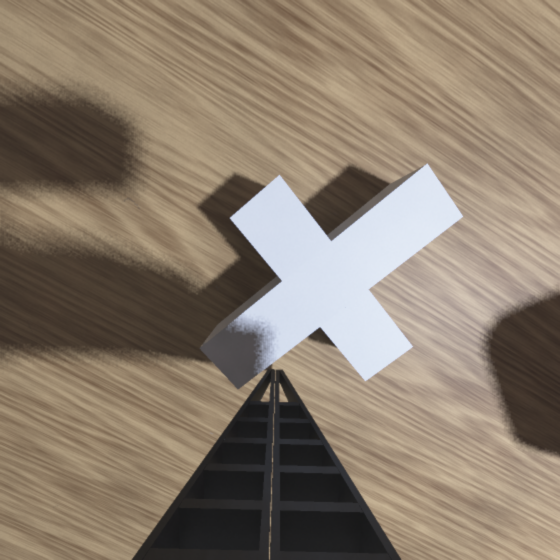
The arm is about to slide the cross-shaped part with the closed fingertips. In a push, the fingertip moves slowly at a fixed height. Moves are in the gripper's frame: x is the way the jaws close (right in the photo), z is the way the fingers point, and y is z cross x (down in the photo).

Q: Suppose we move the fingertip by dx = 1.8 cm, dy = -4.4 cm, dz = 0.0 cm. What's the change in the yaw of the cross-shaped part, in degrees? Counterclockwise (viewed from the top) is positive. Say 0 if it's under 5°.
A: 0

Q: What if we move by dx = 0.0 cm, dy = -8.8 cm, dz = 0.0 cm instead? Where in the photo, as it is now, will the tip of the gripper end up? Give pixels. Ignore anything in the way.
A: (281, 181)
